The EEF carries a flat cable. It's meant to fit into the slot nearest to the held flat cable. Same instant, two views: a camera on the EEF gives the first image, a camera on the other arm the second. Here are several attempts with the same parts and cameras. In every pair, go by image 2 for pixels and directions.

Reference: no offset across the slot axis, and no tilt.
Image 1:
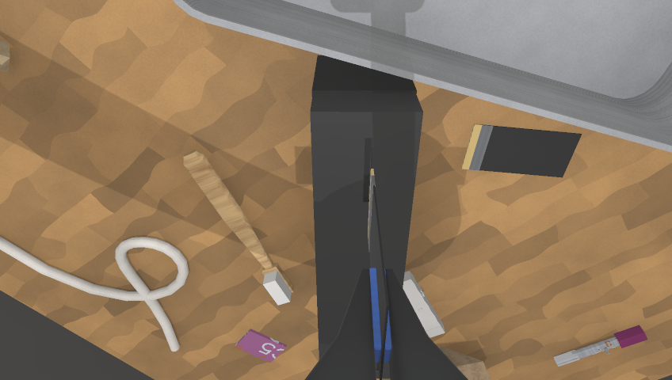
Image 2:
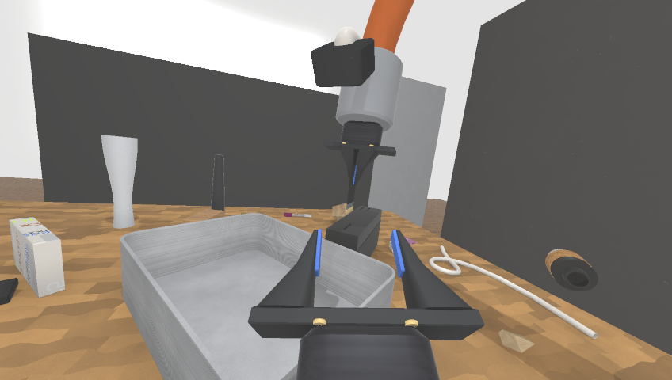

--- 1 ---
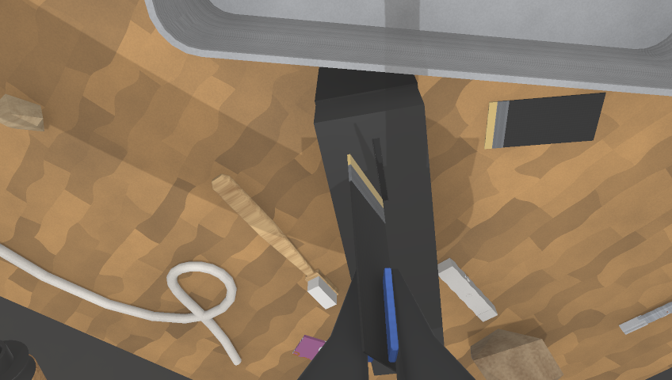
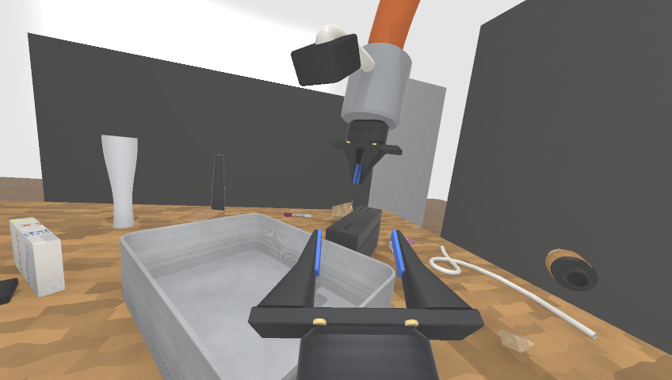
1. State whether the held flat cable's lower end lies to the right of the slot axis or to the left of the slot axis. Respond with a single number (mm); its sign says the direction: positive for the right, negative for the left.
0.9

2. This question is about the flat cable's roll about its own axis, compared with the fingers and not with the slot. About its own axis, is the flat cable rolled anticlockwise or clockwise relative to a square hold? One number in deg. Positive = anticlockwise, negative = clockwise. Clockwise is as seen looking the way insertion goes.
25.7

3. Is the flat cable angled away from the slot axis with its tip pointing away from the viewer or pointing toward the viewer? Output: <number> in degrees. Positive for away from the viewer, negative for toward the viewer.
-19.1

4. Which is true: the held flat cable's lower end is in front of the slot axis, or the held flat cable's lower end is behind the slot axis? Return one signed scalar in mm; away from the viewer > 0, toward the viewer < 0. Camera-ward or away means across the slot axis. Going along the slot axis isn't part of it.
-14.4
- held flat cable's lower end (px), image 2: (350, 210)
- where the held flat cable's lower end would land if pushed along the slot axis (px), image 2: (347, 230)
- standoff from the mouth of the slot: 24.8 mm

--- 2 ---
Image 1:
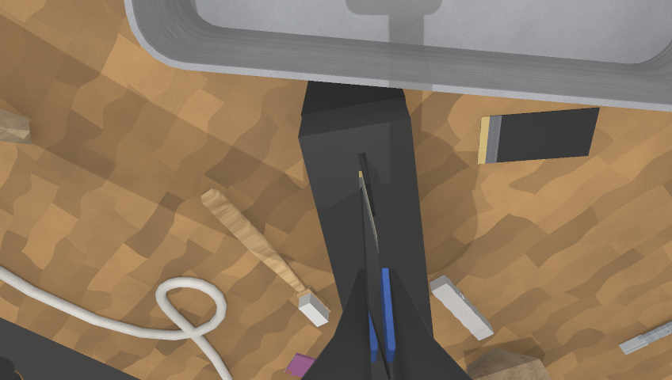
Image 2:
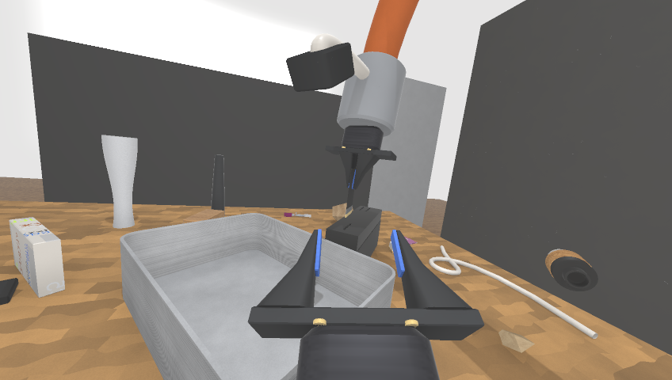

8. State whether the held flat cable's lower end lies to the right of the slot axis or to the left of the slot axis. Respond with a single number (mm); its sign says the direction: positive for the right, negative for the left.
-0.6

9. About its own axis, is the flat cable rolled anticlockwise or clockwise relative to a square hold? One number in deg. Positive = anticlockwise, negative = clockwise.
13.5

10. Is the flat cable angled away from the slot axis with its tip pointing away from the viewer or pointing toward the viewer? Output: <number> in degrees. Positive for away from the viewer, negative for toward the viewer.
0.2

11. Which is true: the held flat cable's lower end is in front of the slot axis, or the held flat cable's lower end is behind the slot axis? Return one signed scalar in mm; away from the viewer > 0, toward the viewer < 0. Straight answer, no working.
-2.3
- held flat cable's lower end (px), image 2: (348, 215)
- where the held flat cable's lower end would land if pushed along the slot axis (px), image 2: (347, 227)
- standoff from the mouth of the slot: 15.7 mm
